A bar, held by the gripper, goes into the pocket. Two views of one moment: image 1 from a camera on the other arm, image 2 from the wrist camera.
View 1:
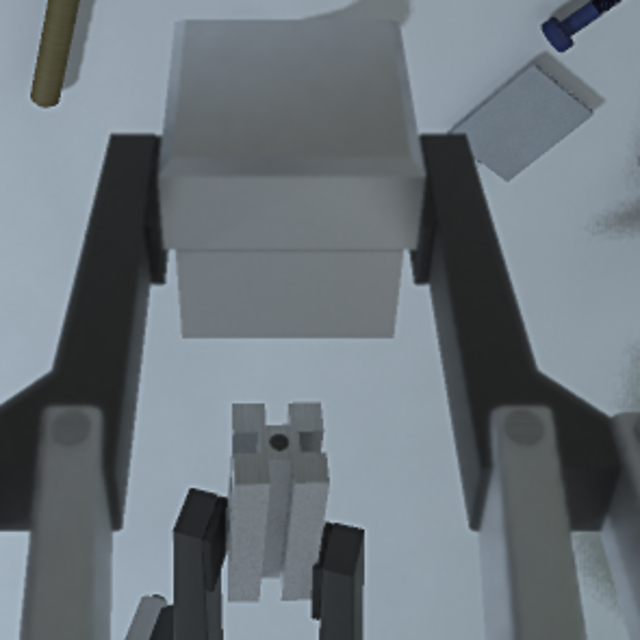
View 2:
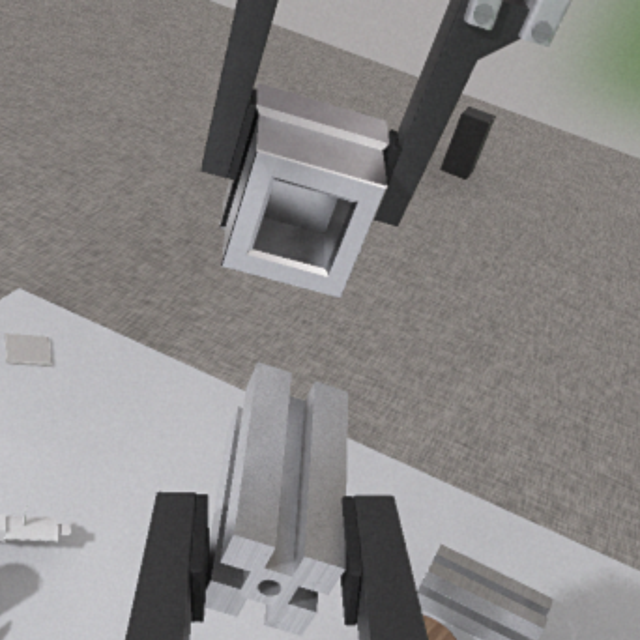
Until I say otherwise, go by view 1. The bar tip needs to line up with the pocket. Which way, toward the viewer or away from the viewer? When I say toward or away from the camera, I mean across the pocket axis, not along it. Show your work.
View 1: tip at (279, 442), pocket at (286, 261)
View 2: tip at (286, 412), pocket at (300, 228)
Let g be the gap along the axis, d the offset away from view 1's camera, and s the offset to the right in view 1
s ≈ -0.8 mm
In view 1 it looks 38.8 mm out along the axis: 0.67 g - 0.74 d = 38.8
In view 2 it looks 38.0 mm out along the axis: 0.48 g + 0.84 d + 0.25 s = 38.0
Solving: g = 66.3 mm, d = 7.6 mm
=> toward
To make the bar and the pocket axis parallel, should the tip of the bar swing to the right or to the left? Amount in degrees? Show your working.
Tip at (279, 442)
30 mm back along its center line: (272, 517)
If it were straight, that would be at (278, 516)
The difference has a component of 6.2 px to the left
At about 4.28 px/mm, that's 6.2 / 4.28 = 1.4 mm
Its rear end leans asin(1.4 / 30) = 3° that way, so its tip points to the right
=> left, 3°
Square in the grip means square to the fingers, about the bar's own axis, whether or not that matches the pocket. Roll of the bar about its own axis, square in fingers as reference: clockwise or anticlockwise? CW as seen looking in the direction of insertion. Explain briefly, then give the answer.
Across its tip, its midline runs from (233, 443) to (325, 441)
Square in the fingers, that would run from (235, 430) to (324, 454)
So it's rolled about 19° clockwise
=> clockwise
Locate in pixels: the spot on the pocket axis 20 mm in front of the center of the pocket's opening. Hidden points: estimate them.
(284, 334)
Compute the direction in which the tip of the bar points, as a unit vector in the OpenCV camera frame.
[0.05, -0.78, -0.62]
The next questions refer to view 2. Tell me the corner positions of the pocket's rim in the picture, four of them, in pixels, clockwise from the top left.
(274, 182), (352, 204), (325, 271), (251, 251)
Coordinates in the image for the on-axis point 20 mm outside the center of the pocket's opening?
(300, 269)
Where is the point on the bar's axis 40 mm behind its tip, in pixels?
(273, 547)
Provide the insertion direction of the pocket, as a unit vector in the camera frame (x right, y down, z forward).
[0.06, -0.69, 0.73]
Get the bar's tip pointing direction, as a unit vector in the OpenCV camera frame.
[0.11, -0.67, 0.74]
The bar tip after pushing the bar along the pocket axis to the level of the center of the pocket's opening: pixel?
(289, 252)
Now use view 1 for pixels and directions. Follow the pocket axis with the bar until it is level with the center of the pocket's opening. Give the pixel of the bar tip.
(282, 229)
